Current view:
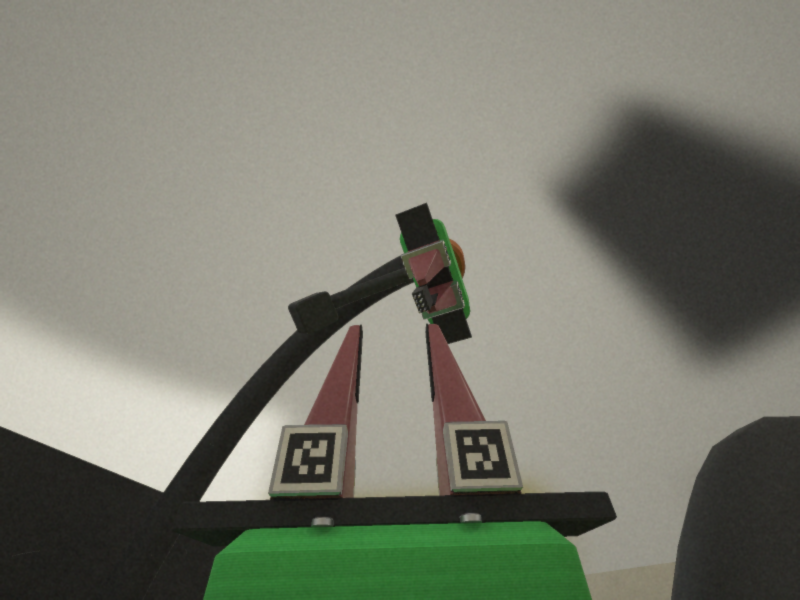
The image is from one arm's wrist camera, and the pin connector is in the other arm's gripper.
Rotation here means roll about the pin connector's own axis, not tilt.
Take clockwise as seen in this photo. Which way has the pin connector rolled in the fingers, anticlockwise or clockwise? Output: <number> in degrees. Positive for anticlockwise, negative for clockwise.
2
